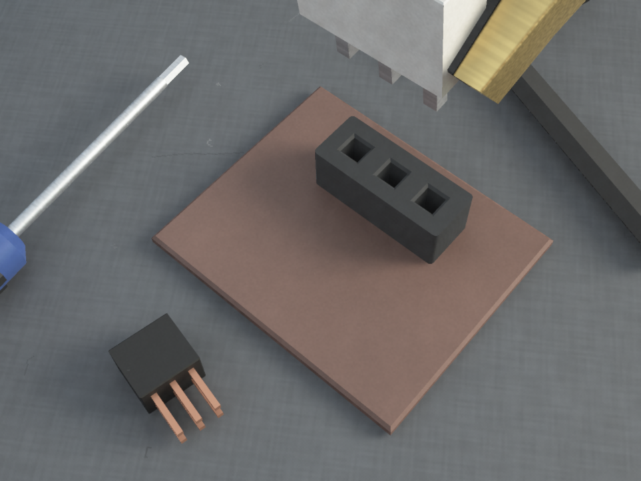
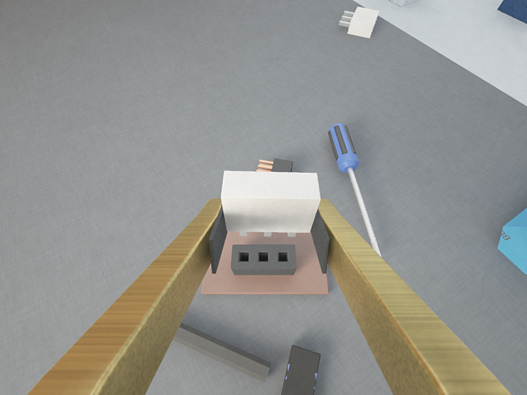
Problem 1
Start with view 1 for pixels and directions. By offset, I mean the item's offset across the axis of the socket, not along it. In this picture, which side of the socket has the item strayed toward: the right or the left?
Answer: It has strayed toward the left.
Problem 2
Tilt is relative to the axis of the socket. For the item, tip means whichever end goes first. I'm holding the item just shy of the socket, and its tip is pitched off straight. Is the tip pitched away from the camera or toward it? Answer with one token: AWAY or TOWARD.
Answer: AWAY
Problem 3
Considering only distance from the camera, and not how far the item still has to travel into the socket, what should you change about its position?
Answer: Move it closer to the camera
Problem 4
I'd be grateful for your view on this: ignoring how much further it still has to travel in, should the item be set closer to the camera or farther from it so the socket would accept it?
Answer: closer
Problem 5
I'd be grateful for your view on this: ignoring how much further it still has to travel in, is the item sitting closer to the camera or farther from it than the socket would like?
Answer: farther
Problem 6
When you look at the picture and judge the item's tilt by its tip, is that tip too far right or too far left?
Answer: The tip is too far right.
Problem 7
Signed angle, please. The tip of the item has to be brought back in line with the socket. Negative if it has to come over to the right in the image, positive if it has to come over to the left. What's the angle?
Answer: 5°
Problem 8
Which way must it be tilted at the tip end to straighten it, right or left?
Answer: left
